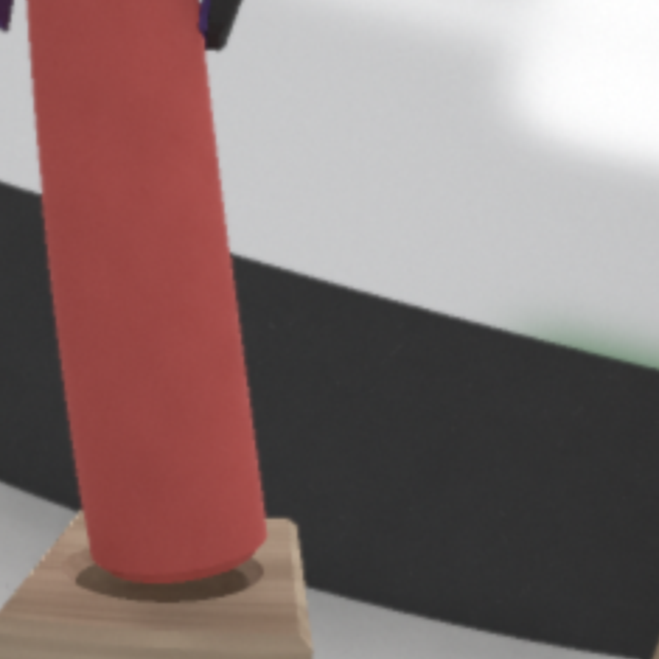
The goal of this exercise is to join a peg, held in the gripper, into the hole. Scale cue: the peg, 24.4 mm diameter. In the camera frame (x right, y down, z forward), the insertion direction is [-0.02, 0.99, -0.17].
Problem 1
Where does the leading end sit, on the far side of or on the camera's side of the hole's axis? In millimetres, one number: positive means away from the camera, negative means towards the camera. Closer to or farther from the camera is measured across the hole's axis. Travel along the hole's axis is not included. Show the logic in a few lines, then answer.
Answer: Leading end at [180, 557], hole at [162, 568]
Gap along the axis ≈ 2.9 mm
Pushed straight in, it lands at [180, 576]
Its miss has a component of 8.3 px towards the camera
Scale that way ≈ 2.22 px/mm
Offset = 8.3 / 2.22 = 3.7 mm
Final answer: -3.7
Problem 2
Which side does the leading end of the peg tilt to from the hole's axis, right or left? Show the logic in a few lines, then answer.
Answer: Leading end at [180, 557]
50 mm back along its center line: [132, 199]
If it were straight, that would be at [186, 197]
The difference has a component of 54.2 px left
At about 7.38 px/mm, that's 54.2 / 7.38 = 7.3 mm
Its rear end leans asin(7.3 / 50) = 8° that way, so its leading end points right
Final answer: Right
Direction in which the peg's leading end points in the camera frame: [0.13, 0.98, -0.14]
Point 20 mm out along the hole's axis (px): [163, 433]
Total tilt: 8 degrees
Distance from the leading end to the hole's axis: 4.5 mm
